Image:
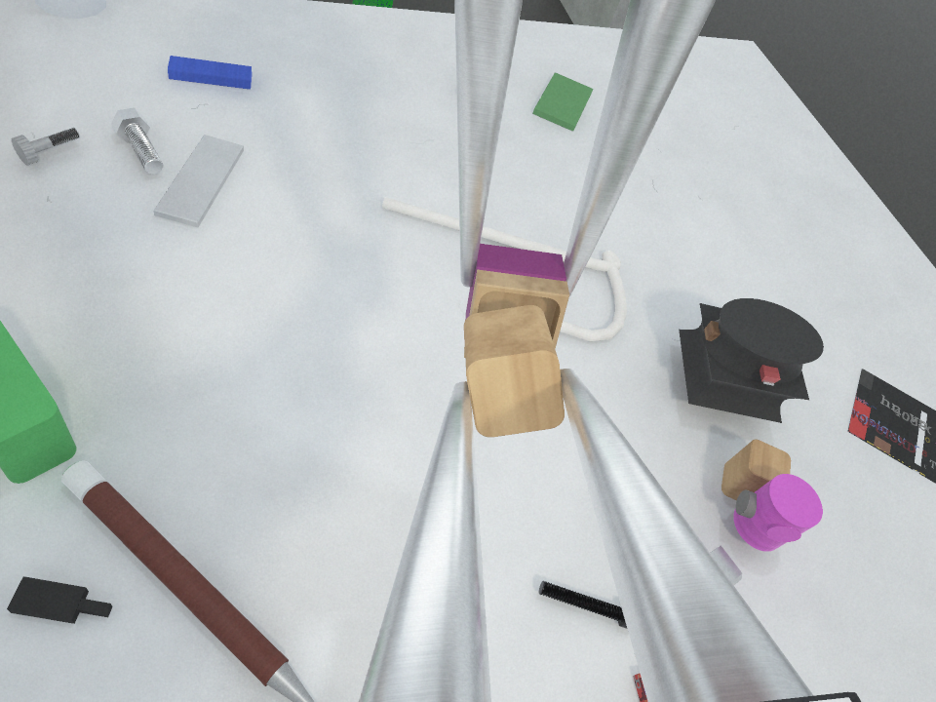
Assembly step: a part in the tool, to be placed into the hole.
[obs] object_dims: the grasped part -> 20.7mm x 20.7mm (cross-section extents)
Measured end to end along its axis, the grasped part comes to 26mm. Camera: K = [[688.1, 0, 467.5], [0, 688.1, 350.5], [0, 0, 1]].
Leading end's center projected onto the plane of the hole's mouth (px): [506, 327]
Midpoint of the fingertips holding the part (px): [513, 381]

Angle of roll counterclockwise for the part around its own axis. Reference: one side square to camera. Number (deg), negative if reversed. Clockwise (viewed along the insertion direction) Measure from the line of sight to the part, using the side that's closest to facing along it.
-2
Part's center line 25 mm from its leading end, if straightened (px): [510, 408]
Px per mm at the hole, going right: 3.8

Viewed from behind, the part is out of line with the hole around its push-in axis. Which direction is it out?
Counterclockwise

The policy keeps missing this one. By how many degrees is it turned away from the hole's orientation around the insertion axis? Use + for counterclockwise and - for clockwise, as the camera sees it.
17°

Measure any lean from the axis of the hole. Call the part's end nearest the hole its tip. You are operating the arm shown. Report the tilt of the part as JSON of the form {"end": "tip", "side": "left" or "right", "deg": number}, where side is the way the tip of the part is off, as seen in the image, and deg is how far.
{"end": "tip", "side": "left", "deg": 3}

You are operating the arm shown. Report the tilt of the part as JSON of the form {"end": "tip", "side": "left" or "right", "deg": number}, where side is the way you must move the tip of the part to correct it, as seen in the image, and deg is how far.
{"end": "tip", "side": "right", "deg": 3}
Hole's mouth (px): [515, 328]
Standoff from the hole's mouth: 7.9 mm
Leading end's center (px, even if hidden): [507, 344]

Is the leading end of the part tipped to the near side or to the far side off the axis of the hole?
Far side
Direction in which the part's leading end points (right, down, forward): [-0.03, -0.46, 0.89]

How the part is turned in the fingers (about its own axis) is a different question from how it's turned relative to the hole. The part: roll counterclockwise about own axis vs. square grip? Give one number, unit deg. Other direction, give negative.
1
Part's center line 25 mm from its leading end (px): [516, 394]
